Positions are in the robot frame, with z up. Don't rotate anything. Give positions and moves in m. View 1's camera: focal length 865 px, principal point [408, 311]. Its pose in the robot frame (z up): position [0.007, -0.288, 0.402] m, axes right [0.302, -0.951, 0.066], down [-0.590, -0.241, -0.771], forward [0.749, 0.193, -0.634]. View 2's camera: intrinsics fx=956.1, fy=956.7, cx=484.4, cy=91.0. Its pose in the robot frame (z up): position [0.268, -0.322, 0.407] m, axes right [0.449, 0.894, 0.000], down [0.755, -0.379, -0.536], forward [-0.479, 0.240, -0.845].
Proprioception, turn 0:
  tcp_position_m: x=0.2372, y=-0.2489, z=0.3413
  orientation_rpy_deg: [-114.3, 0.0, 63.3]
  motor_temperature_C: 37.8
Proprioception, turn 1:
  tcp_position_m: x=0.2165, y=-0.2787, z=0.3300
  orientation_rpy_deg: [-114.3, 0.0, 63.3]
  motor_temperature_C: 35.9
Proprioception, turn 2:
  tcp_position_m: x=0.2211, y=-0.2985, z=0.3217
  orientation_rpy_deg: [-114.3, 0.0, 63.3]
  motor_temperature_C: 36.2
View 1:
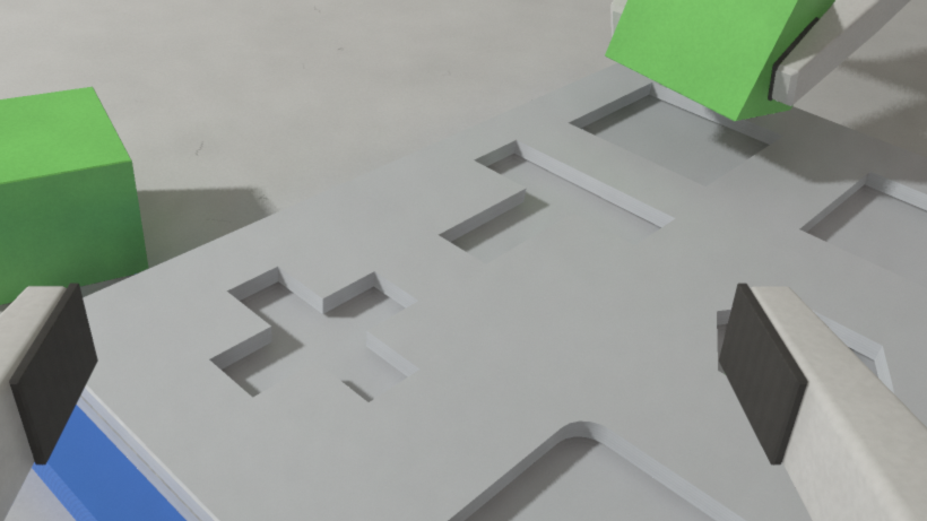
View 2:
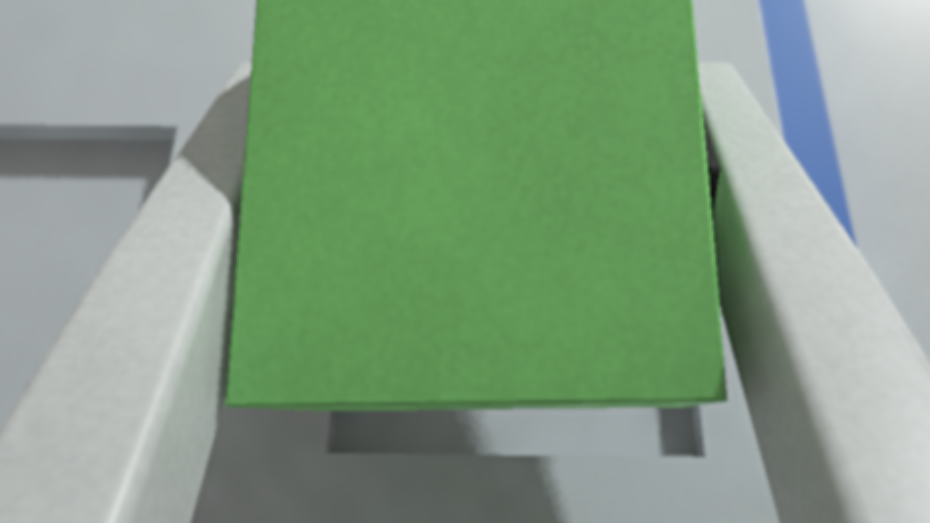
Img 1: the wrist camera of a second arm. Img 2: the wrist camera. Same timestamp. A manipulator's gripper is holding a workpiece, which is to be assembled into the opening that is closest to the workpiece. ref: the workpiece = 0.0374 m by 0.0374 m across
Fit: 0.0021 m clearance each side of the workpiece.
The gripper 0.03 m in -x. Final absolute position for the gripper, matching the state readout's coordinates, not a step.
x=0.1911, y=-0.2985, z=0.3217
